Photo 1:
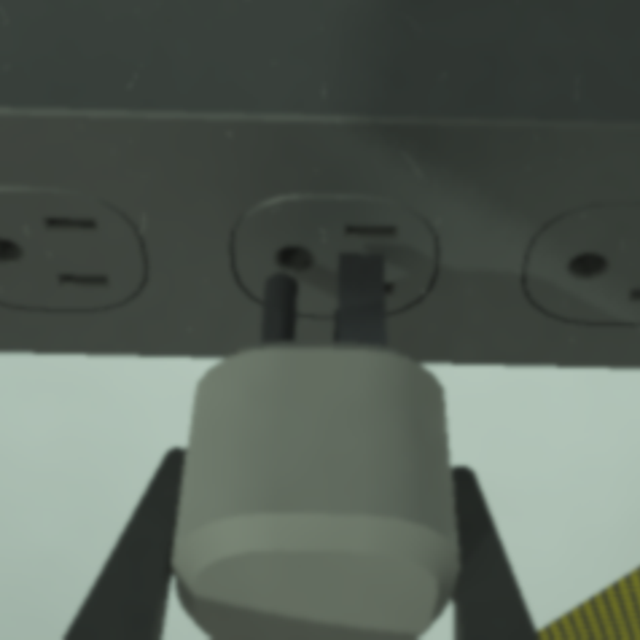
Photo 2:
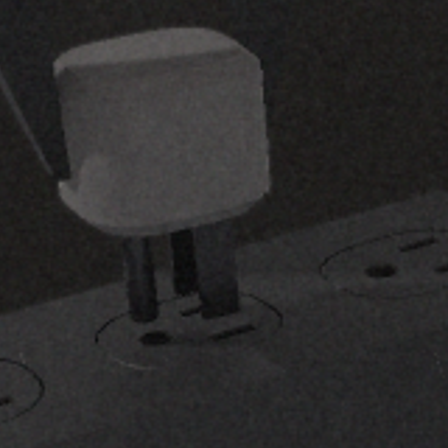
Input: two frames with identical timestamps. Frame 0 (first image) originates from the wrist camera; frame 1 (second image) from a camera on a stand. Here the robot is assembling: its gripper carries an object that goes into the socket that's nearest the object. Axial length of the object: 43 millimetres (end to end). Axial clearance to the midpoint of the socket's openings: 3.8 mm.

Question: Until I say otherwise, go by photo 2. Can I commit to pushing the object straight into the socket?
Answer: Not yet. Roll the object 3° anticlockwise, as seen from its rear end. Move the object 1 mm to the right and 1 mm away from the viewer. Then slide it straight in.
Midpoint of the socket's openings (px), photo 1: (334, 260)
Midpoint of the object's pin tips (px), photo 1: (322, 282)
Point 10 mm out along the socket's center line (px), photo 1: (331, 318)
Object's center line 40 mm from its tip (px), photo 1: (315, 577)
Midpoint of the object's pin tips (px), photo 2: (178, 310)
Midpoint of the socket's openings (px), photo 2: (188, 328)
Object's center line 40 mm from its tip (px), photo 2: (151, 72)
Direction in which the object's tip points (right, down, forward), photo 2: [0.11, 0.87, 0.48]
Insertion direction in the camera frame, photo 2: [0.13, 0.86, 0.49]
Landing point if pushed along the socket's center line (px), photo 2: (180, 331)
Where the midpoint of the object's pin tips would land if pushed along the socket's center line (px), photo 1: (323, 261)
